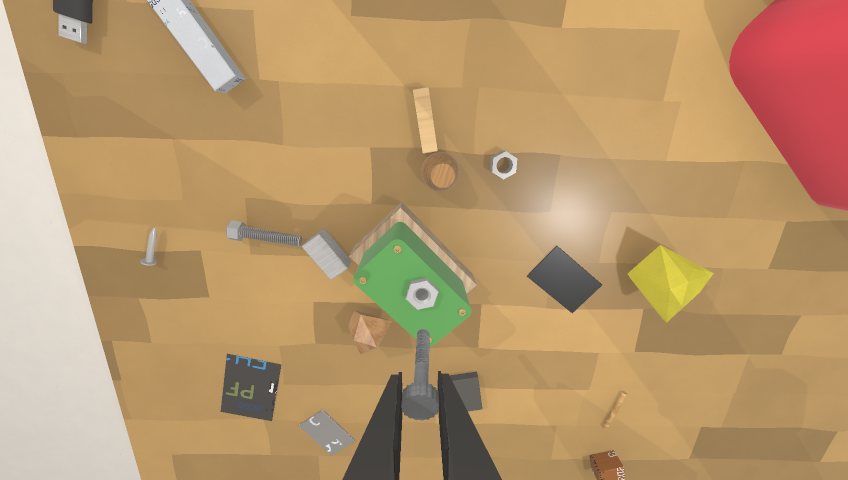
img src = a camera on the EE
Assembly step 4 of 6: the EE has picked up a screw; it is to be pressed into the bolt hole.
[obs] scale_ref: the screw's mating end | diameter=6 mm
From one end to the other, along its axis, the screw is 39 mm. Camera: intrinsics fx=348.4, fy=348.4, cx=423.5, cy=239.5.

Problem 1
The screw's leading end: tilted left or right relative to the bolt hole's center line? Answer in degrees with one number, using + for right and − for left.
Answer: 3
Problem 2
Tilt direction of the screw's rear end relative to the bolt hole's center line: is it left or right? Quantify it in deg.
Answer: Left, 3°
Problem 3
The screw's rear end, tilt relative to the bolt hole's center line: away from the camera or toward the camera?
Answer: Away
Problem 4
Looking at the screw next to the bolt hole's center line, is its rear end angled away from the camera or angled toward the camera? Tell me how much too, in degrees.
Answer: Away, 9°
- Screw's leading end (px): (423, 333)
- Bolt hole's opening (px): (422, 295)
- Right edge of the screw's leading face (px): (429, 333)
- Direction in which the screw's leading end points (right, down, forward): [0.03, -0.46, 0.89]
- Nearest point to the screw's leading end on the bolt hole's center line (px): (423, 335)
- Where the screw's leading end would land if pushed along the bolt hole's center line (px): (422, 294)
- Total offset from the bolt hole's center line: 1.0 mm
